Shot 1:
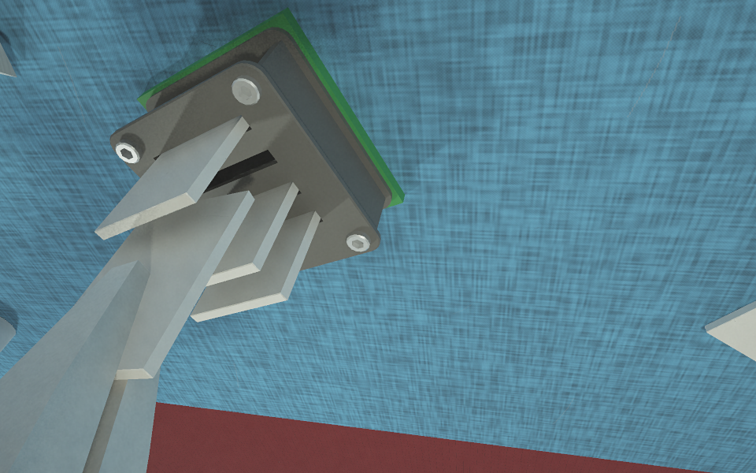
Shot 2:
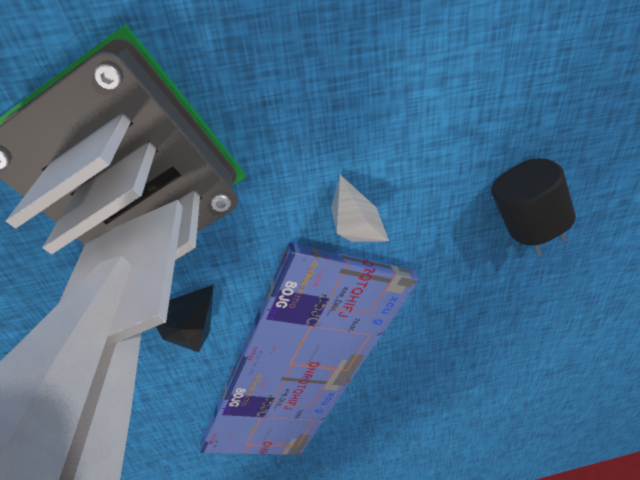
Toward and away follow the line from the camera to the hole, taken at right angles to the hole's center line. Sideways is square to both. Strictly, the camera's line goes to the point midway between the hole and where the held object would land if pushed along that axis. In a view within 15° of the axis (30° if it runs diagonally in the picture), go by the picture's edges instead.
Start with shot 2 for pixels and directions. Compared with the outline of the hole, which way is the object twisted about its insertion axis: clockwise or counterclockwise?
It's twisted clockwise.

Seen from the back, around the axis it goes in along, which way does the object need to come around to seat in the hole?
Counterclockwise

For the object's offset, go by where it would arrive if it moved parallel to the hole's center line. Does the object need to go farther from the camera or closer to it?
Closer to the camera, by 1 mm.

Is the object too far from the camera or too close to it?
Too far from the camera, by 1 mm.

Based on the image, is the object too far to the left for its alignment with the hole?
No

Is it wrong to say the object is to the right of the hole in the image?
No
